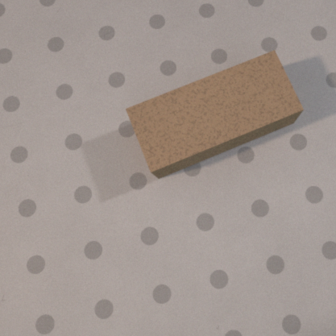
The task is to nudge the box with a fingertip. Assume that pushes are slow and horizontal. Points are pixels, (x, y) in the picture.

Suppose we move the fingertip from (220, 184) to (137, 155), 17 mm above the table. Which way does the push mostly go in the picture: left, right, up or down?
left

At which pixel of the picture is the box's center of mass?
(214, 116)

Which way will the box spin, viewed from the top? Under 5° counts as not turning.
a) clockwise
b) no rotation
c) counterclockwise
a
